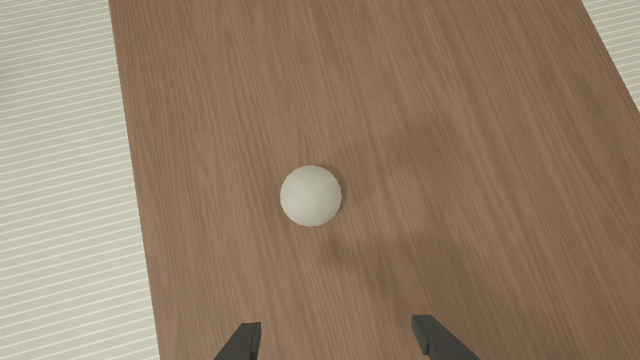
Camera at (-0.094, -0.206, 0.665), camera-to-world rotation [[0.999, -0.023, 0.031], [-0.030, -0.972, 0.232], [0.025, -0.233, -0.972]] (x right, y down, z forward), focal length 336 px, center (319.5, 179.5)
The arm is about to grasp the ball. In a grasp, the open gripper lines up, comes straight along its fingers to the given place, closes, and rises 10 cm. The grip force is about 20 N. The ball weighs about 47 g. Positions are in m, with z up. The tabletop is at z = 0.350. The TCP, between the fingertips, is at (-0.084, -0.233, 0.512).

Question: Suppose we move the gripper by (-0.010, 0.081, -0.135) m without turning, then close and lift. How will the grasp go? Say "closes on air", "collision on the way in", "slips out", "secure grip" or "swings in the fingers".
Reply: secure grip
